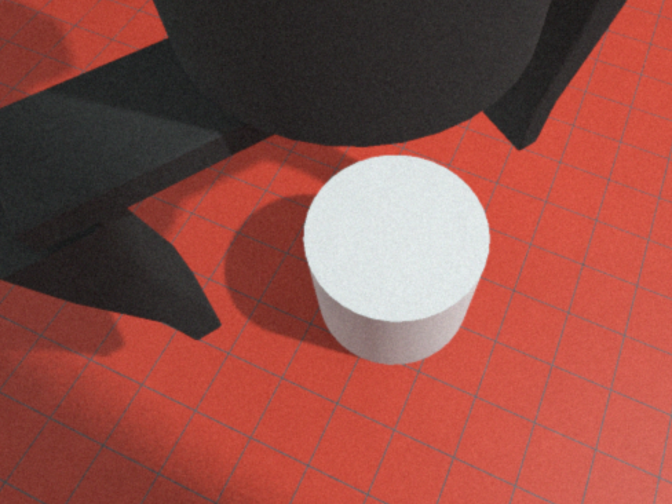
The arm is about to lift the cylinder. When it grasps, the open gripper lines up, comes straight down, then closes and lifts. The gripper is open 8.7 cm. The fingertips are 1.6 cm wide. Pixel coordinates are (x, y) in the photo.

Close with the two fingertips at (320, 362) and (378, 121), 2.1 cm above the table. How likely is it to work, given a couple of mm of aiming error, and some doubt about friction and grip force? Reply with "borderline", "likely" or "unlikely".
borderline
